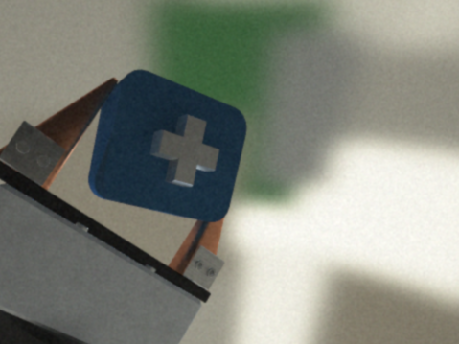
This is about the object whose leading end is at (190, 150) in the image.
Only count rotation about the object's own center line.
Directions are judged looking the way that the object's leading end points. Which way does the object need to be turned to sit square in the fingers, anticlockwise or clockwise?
anticlockwise
